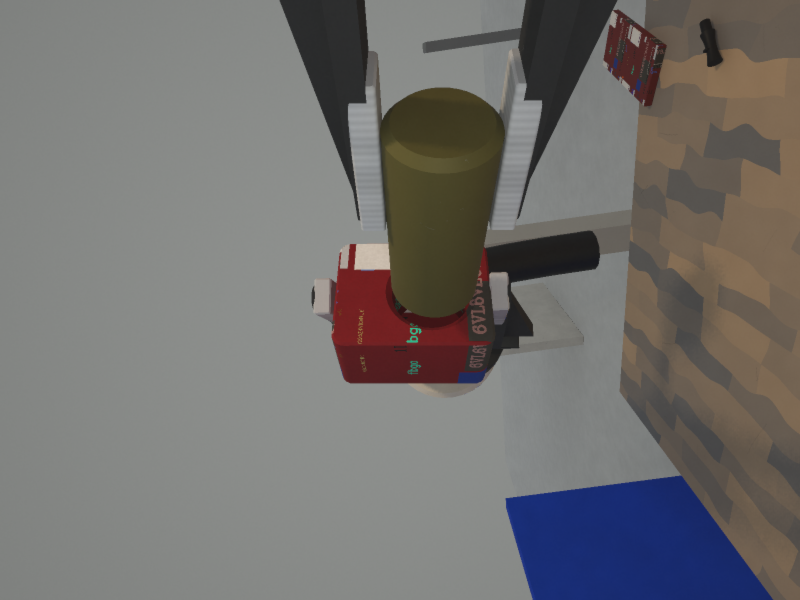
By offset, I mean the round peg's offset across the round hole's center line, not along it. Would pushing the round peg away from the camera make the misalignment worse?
No

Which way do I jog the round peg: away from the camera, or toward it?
away

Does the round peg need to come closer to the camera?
No.

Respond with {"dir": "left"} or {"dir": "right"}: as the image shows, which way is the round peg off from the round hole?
{"dir": "right"}

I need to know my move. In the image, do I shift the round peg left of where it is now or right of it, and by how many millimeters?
Left of it, 0.6 mm

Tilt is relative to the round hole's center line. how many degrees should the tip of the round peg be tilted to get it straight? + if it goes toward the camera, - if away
+1.7°

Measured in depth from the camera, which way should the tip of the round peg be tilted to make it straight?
Toward the camera
